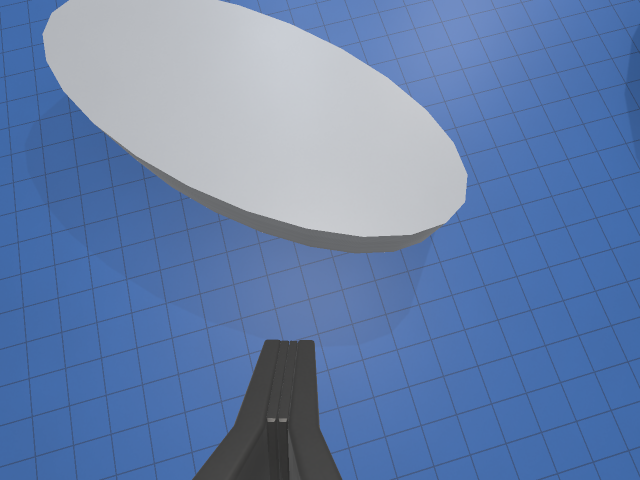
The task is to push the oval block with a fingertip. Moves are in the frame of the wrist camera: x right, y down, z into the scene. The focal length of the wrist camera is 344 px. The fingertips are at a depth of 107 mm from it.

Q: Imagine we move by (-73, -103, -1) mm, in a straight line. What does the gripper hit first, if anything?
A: Nothing
